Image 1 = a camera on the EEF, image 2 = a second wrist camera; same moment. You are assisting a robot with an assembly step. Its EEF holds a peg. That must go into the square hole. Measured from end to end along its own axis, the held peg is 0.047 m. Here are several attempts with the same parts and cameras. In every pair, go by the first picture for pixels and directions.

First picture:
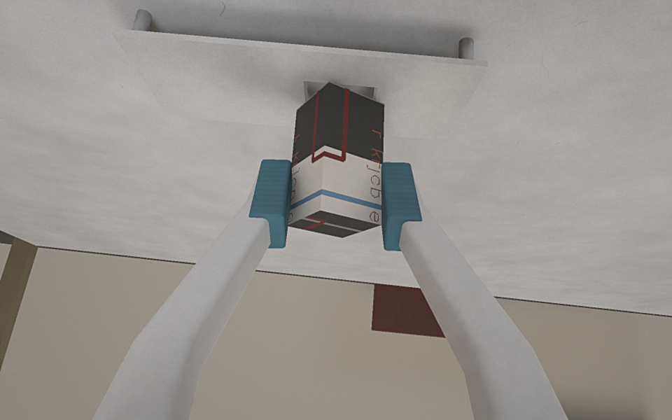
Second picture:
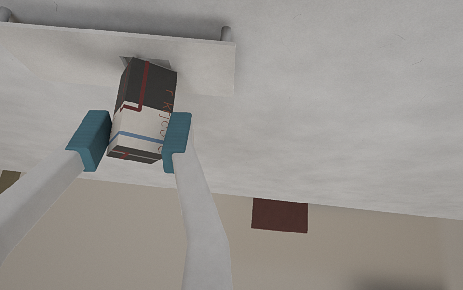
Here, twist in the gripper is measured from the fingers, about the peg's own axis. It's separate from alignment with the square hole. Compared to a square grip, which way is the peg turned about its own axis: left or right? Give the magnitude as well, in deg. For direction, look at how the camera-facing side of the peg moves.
Right, 31 degrees
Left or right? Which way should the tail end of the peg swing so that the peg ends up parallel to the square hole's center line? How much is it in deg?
Left, 2 degrees
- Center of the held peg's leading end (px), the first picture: (339, 107)
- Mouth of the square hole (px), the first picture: (339, 104)
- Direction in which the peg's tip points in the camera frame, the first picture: [0.05, -0.95, 0.31]

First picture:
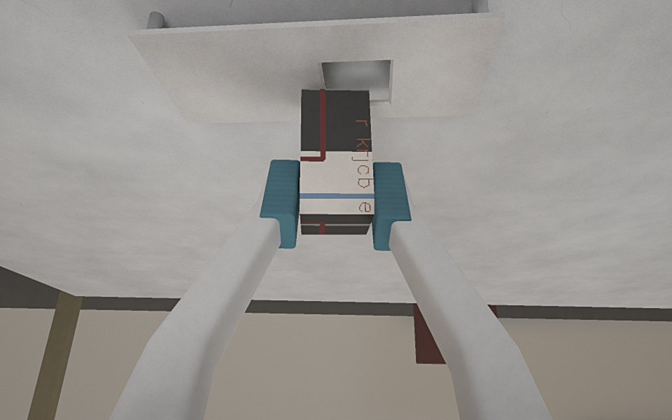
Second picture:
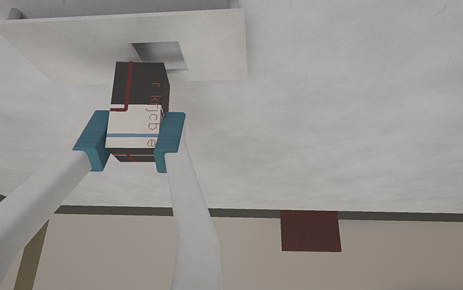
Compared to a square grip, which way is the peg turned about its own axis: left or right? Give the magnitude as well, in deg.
Right, 2 degrees
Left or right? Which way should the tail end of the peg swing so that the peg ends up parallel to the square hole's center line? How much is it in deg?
Left, 2 degrees
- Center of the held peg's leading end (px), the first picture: (333, 107)
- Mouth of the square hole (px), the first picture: (356, 85)
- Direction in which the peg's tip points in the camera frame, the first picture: [-0.01, -0.94, 0.33]

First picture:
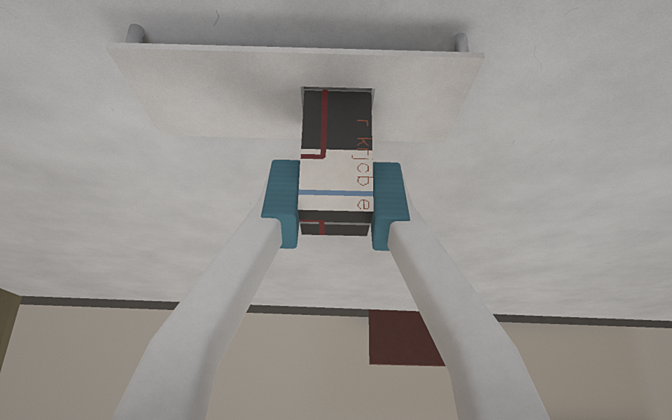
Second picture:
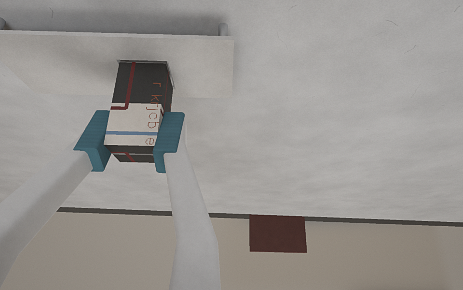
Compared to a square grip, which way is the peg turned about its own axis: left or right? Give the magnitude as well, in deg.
0 degrees
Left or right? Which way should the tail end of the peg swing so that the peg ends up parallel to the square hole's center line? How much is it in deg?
0 degrees
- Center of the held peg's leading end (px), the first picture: (337, 109)
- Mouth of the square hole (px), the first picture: (337, 109)
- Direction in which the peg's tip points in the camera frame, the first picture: [0.02, -0.92, 0.39]
